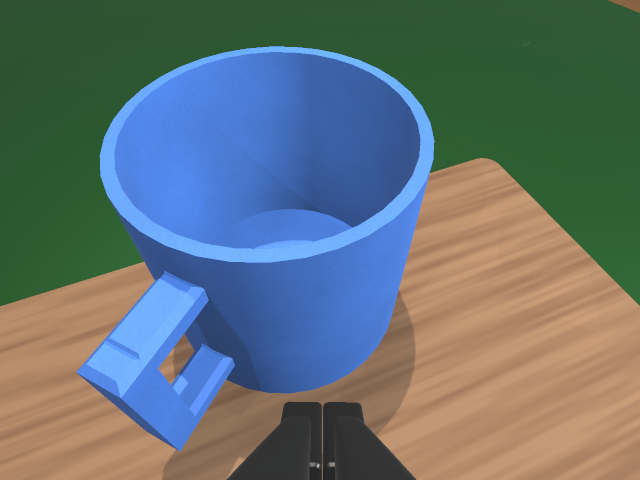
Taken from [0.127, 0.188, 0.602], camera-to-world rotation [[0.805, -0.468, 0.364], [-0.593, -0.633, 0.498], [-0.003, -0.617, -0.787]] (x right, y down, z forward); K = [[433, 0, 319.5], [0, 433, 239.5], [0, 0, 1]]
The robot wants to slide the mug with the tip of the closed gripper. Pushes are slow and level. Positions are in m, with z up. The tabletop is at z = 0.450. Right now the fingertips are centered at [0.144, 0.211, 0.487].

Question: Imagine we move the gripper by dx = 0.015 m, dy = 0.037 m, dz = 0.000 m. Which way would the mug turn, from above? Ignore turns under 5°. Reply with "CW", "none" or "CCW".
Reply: none

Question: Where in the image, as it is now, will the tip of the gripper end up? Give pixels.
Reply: [289, 297]

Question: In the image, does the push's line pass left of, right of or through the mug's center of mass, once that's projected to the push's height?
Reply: Through it

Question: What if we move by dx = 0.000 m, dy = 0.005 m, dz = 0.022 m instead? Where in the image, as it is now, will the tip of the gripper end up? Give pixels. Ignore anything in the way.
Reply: [307, 387]

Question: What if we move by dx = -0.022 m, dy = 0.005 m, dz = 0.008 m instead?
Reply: [230, 466]
